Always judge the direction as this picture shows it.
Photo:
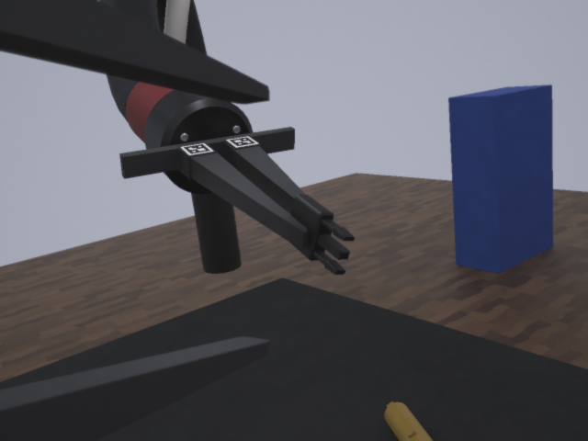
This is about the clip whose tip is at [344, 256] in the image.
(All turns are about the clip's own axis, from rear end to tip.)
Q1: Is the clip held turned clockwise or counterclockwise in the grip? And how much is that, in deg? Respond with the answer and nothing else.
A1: Clockwise, 13 deg
